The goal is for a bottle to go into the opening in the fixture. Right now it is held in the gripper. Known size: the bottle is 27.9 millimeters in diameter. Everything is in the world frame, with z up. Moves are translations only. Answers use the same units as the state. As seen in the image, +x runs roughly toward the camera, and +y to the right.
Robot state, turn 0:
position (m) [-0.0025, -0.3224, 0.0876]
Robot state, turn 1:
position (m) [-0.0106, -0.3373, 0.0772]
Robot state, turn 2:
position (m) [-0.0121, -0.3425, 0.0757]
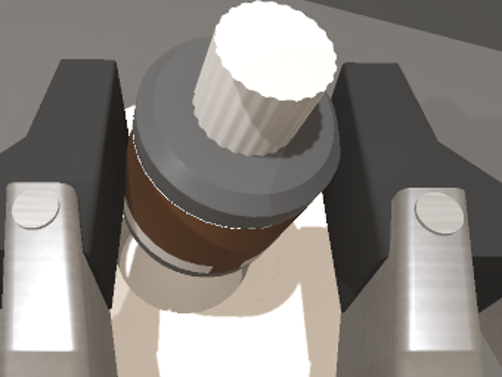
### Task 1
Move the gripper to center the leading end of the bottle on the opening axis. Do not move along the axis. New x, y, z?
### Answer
[-0.0151, -0.3439, 0.0757]

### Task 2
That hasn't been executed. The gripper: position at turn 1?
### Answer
[-0.0106, -0.3373, 0.0772]

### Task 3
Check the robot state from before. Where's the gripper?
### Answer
[-0.0121, -0.3425, 0.0757]

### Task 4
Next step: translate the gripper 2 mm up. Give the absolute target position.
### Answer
[-0.0121, -0.3425, 0.0777]
